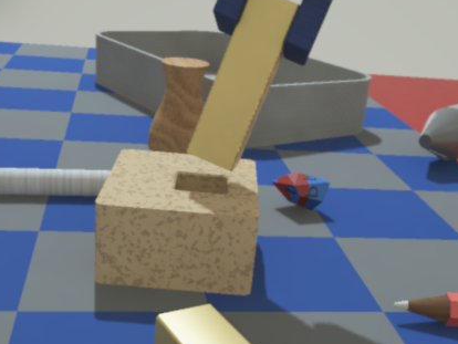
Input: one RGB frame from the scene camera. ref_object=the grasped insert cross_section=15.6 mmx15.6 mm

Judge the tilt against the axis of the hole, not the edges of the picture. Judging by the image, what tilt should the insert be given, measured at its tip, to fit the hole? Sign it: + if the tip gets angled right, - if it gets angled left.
17°

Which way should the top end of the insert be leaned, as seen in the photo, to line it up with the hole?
Left

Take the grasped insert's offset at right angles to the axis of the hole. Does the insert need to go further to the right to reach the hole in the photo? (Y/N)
N

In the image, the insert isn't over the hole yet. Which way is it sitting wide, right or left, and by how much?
Right, 3 mm

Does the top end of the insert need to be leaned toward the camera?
Yes
